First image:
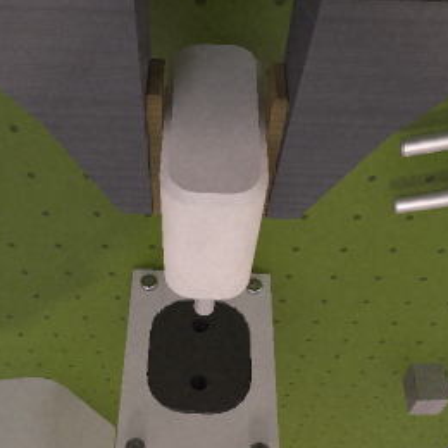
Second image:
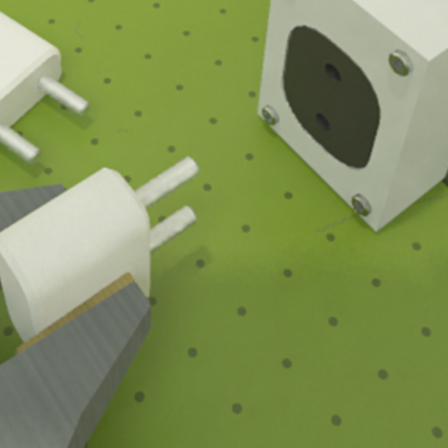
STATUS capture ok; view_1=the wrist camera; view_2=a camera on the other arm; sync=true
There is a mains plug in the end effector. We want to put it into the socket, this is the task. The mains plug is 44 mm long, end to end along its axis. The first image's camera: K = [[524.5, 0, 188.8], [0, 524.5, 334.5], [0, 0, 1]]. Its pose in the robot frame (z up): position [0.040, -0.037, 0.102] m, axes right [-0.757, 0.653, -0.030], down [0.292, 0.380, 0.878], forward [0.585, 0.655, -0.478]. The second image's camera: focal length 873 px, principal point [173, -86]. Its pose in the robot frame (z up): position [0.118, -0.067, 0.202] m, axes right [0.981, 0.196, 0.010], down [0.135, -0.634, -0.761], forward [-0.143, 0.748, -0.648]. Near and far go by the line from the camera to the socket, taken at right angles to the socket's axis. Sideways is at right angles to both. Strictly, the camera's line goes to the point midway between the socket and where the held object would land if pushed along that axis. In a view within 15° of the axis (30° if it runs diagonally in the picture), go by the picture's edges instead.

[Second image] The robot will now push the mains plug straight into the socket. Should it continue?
Yes. It's lined up and straight, so guide it straight in.
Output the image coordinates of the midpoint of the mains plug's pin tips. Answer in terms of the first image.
[204, 272]
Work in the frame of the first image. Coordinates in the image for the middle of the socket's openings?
[199, 353]
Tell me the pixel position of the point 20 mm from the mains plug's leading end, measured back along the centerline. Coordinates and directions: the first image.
[208, 213]
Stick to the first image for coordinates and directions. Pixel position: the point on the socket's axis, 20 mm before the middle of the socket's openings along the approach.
[202, 319]
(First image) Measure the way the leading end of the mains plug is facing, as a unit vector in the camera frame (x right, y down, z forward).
[-0.01, 0.48, 0.88]
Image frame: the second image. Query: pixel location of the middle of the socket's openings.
[327, 98]
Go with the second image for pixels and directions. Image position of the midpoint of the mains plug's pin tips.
[193, 189]
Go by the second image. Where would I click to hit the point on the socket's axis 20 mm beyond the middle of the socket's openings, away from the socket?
[265, 140]
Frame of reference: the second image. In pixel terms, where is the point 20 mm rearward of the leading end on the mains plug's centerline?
[117, 240]
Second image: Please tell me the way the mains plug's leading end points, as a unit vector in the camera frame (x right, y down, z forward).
[0.80, -0.39, 0.47]
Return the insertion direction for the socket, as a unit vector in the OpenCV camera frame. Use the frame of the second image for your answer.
[0.80, -0.38, 0.46]
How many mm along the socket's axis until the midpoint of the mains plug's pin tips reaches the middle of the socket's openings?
41.3 mm
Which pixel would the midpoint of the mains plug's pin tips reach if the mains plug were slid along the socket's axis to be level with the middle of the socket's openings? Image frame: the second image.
[328, 99]
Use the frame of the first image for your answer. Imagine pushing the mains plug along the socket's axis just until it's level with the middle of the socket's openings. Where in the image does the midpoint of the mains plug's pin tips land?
[199, 353]
